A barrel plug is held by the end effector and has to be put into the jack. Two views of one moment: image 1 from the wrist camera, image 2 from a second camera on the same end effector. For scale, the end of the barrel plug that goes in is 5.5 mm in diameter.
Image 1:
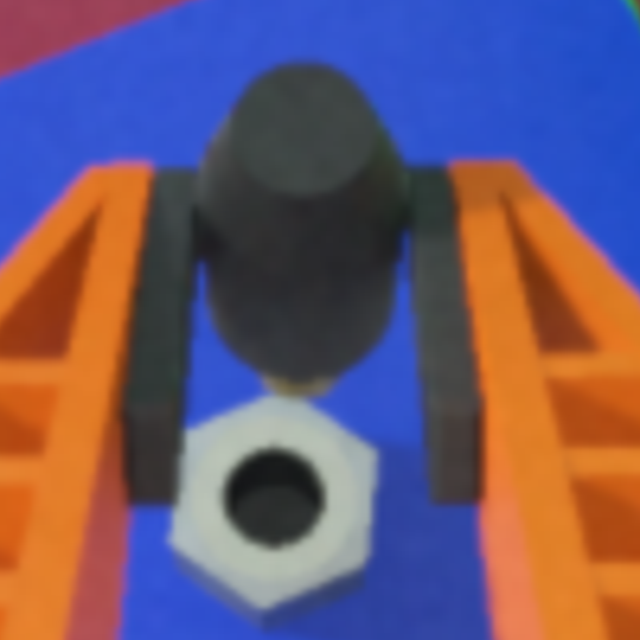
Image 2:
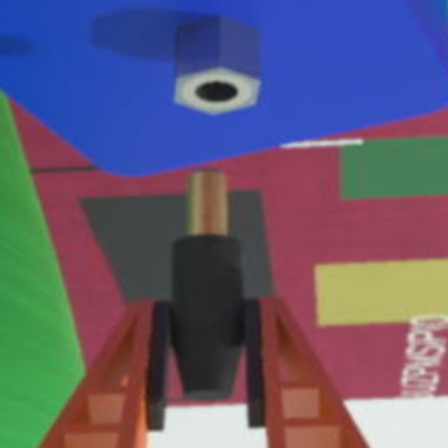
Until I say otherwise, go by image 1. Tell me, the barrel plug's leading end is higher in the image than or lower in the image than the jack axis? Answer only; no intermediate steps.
higher
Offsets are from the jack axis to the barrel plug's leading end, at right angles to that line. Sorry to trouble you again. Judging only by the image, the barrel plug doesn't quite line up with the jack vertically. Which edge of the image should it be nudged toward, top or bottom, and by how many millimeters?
Bottom, 5.8 mm
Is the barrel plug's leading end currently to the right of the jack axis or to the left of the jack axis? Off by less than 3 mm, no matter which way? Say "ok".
ok
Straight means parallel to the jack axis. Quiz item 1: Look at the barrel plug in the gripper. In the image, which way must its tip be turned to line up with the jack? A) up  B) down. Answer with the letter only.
A
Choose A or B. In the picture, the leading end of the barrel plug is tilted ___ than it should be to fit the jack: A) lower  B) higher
A
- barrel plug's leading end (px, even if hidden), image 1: (300, 359)
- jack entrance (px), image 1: (273, 497)
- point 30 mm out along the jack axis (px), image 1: (265, 364)
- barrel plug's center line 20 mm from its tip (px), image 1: (302, 228)
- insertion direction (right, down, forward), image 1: [0.01, 0.30, 0.95]
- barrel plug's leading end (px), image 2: (206, 173)
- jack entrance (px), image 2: (216, 91)
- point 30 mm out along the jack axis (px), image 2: (219, 291)
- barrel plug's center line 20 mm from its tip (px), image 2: (207, 307)
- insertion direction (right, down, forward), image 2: [-0.02, -0.93, 0.37]
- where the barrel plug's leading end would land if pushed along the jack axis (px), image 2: (206, 111)
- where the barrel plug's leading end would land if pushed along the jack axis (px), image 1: (300, 402)
